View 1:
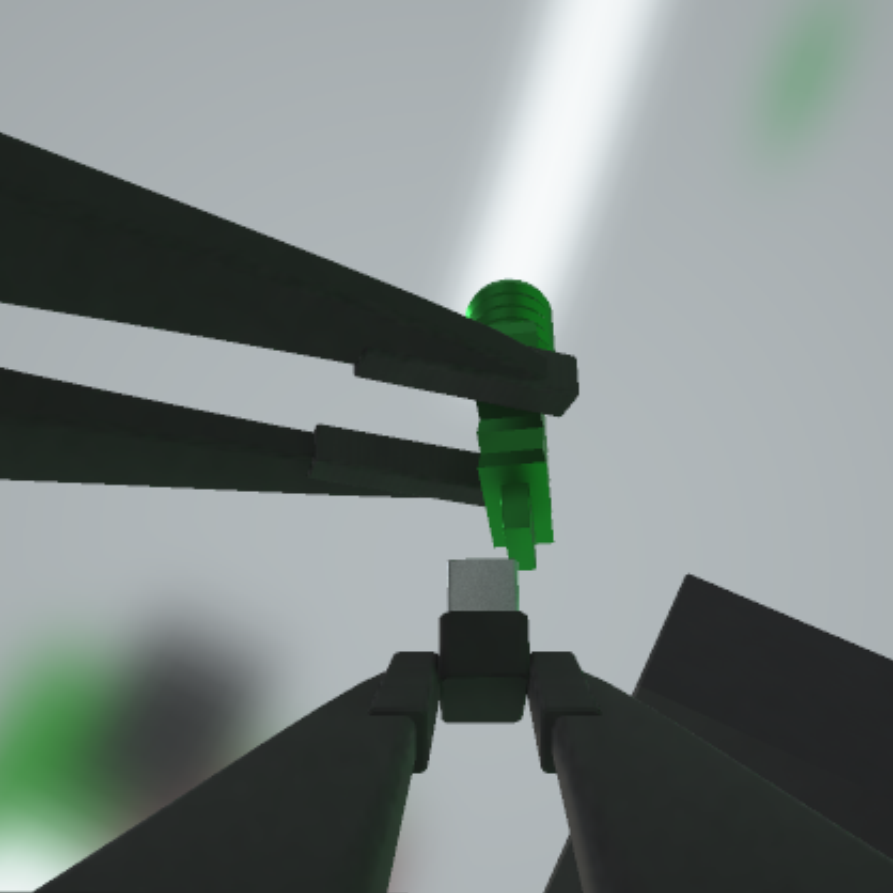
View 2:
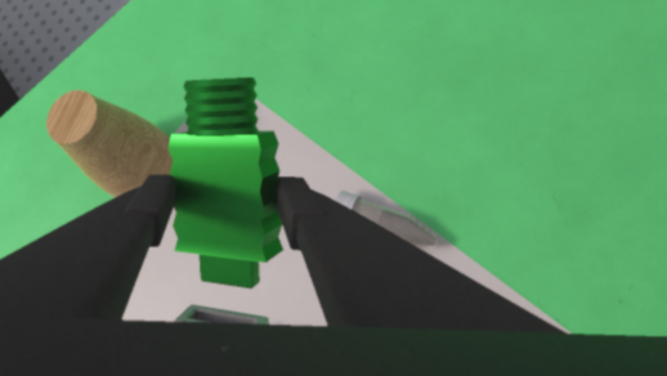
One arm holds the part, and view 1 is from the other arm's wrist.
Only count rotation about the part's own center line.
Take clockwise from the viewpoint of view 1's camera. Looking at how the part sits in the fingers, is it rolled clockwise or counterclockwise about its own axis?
Counterclockwise

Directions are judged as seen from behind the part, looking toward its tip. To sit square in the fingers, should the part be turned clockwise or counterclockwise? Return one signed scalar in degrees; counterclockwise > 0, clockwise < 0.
27.7
